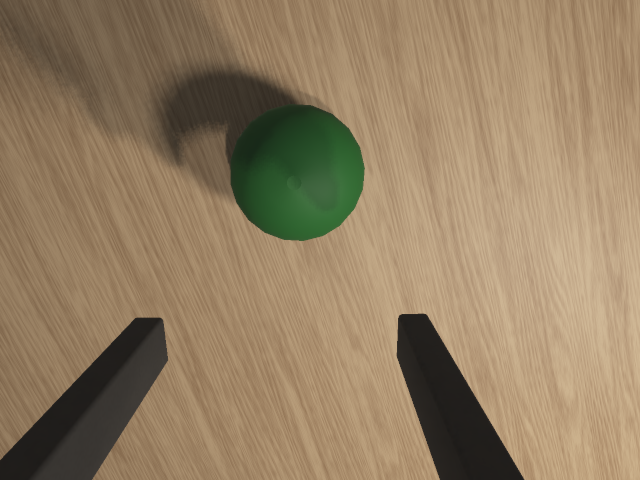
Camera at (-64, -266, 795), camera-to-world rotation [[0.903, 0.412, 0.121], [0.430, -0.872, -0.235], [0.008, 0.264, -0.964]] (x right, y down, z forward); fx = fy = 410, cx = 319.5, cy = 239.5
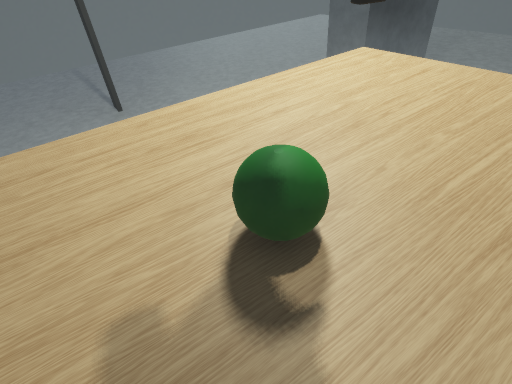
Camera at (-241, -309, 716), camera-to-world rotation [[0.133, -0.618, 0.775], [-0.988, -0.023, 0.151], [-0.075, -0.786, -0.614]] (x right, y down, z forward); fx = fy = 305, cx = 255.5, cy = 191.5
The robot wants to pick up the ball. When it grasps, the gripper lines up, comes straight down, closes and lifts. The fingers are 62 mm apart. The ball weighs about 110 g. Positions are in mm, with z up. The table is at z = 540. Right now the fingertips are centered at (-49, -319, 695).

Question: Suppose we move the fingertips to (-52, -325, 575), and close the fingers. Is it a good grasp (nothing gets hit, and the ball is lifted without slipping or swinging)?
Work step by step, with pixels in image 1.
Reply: Open fingertips: (234, 238) and (346, 236)
Their height above the table: 35 mm
Way in: clear.
The fingers overlap it by 21 mm from their tips.
They only catch its edge, so the first finger pushes it aside.
Answer: No.

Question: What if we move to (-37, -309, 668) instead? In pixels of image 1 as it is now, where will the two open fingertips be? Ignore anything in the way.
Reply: (241, 285) and (429, 283)

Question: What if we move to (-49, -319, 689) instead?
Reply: (174, 328) and (393, 325)

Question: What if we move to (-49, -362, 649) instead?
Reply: (171, 368) and (325, 366)
